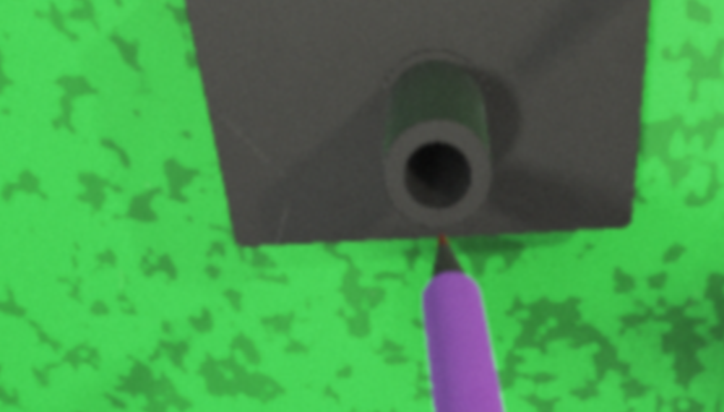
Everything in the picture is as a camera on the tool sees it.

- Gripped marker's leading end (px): [441, 236]
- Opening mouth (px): [437, 176]
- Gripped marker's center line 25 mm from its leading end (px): [449, 287]
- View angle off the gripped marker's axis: 26 degrees
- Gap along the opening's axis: 1.9 mm
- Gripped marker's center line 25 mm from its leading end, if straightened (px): [443, 288]
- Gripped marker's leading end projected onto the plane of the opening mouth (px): [441, 232]
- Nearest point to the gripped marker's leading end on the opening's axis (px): [437, 179]

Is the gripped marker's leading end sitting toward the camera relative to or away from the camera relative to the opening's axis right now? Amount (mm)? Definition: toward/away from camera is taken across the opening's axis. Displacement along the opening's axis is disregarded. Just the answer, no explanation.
13.8 mm away

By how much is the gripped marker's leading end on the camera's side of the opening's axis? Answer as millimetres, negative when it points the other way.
-13.8

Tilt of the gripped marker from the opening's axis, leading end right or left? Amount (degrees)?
3 degrees left

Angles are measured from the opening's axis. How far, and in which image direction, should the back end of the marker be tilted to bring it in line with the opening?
3° to the left

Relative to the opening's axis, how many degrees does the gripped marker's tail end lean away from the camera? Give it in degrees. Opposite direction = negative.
0

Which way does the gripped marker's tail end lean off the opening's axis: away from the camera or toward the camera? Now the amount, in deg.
0 degrees
